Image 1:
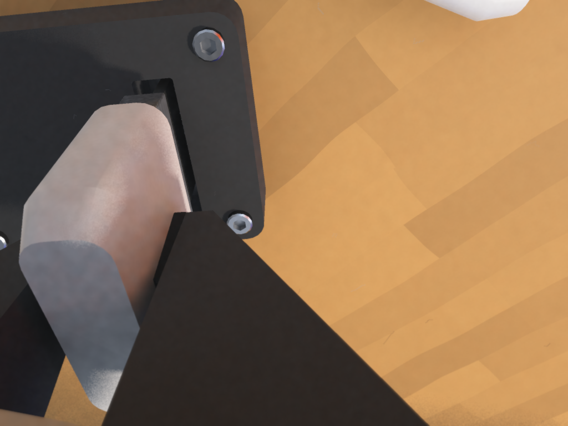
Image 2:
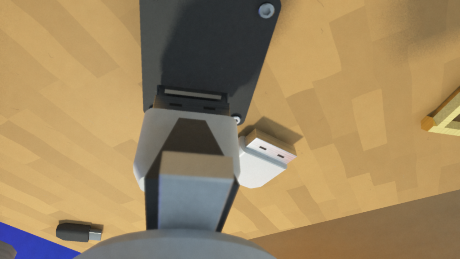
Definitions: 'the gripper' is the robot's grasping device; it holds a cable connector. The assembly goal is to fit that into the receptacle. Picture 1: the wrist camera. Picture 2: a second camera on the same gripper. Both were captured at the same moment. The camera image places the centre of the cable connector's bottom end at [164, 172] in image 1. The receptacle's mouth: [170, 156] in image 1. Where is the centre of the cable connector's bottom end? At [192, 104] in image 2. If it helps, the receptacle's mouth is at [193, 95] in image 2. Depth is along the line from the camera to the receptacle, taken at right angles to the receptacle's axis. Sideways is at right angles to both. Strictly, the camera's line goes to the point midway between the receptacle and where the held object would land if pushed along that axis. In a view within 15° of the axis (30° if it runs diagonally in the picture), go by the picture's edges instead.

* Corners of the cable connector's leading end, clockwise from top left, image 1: [123, 95], [164, 91], [198, 236], [164, 239]
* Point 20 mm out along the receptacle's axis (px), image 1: [150, 210]
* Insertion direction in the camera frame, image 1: [0.00, -0.58, 0.81]
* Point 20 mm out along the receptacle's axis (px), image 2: [191, 126]
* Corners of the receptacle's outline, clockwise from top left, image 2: [156, 84], [229, 93], [226, 105], [156, 97]
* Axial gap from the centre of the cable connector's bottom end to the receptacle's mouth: 6.5 mm
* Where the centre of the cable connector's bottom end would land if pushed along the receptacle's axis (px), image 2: [193, 95]
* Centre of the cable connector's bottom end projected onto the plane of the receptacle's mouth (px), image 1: [170, 157]
